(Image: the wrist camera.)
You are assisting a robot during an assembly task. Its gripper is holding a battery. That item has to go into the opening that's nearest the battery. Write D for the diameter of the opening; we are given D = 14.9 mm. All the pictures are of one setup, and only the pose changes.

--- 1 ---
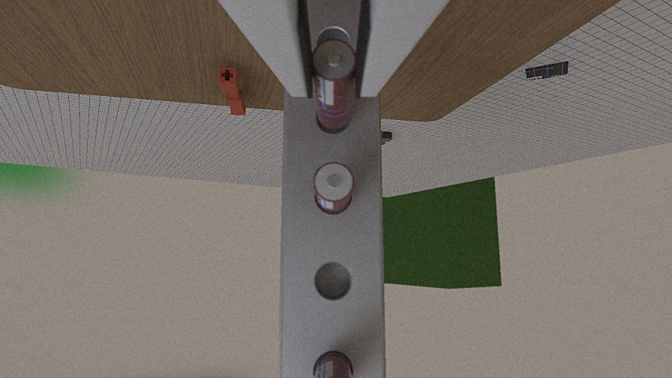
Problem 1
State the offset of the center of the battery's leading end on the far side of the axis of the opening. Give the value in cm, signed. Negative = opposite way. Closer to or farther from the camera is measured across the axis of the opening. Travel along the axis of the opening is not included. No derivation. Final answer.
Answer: 0.0
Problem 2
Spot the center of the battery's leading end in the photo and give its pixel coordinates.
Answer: (333, 113)
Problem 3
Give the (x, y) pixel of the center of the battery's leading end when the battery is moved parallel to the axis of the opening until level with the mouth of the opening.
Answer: (333, 116)
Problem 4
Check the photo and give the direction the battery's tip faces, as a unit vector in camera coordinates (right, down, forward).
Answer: [0.00, 0.17, 0.99]

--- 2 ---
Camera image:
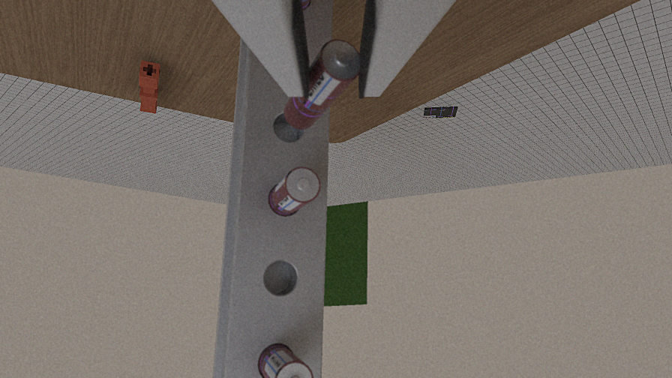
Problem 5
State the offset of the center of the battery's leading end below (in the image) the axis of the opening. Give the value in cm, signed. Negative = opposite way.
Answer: +0.2
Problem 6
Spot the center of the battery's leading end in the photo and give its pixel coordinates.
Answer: (300, 113)
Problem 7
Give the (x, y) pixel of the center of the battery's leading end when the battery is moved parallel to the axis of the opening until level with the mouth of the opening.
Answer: (288, 131)
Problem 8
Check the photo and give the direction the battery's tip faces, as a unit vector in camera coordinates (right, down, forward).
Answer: [-0.34, 0.18, 0.92]
